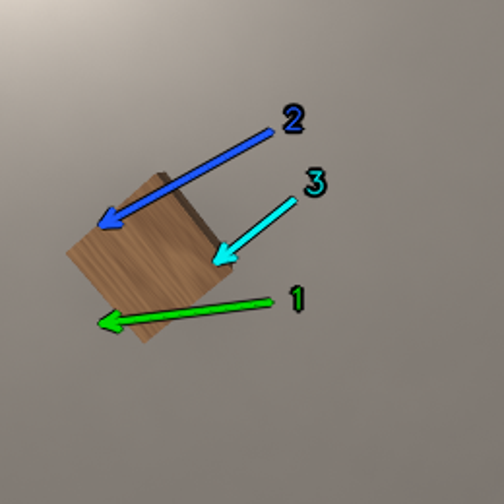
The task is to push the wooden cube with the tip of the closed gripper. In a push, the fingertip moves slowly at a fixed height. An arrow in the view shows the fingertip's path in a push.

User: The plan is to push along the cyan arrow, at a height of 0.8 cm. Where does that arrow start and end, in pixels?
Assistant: From (293, 200) to (217, 261)

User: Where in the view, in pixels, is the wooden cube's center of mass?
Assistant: (155, 255)

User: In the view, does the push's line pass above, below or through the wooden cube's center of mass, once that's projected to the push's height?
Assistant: Below it

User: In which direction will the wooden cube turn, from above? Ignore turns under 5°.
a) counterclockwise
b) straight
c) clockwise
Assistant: c
